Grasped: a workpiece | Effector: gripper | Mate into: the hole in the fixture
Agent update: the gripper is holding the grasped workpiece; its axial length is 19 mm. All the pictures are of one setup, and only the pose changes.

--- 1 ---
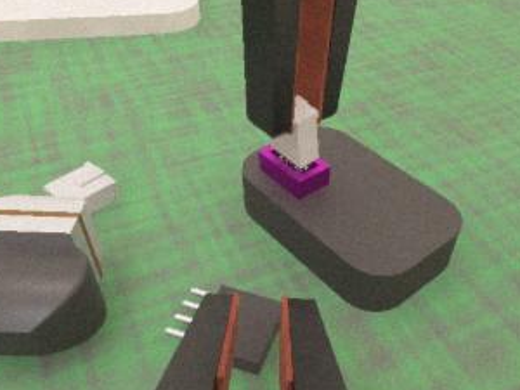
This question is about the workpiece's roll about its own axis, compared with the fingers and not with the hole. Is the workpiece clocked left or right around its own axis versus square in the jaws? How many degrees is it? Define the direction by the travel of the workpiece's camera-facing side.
0 degrees
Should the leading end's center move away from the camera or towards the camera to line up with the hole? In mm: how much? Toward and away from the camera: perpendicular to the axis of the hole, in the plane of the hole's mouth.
0 mm
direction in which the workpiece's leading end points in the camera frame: [0.06, 0.63, 0.77]
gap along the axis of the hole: 3 mm

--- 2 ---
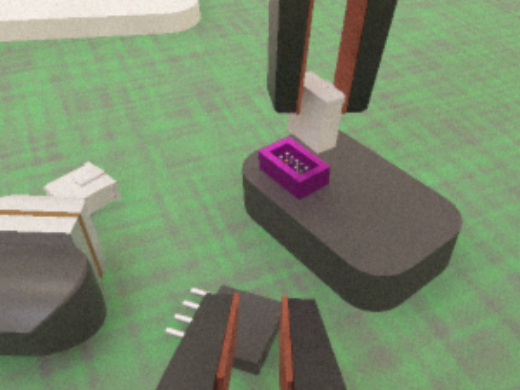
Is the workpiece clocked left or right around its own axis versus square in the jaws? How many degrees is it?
right, 26 degrees
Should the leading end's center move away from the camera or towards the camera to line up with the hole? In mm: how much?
towards, 3 mm
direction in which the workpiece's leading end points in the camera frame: [-0.12, 0.72, 0.68]
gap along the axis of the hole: 6 mm

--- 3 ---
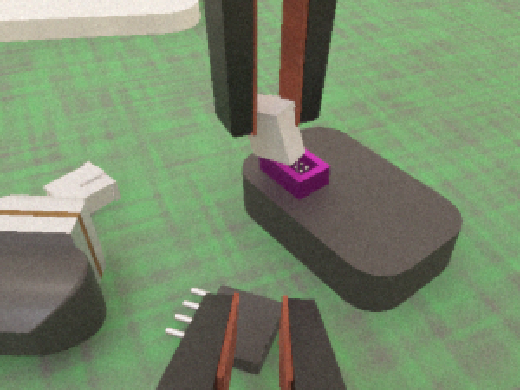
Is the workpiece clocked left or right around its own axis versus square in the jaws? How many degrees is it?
right, 24 degrees
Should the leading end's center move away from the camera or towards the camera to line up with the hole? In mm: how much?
away, 3 mm
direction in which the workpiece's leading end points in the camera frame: [0.22, 0.69, 0.69]
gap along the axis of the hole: 4 mm
